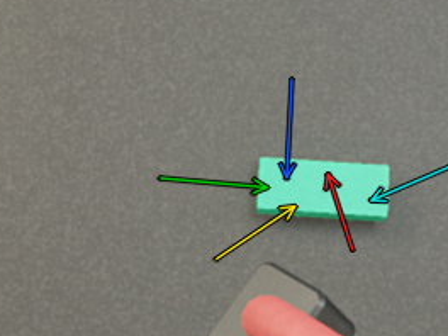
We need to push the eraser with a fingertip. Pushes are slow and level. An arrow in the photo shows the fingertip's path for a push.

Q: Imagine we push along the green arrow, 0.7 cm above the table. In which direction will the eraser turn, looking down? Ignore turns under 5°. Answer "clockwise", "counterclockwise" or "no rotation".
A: no rotation
